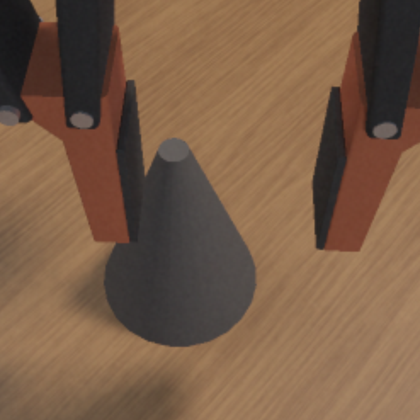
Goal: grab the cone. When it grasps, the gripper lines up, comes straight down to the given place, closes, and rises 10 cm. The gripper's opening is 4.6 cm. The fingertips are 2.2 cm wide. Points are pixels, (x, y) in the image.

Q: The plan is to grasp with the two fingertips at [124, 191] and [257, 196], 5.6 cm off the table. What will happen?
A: It's held firmly, and lifts cleanly.
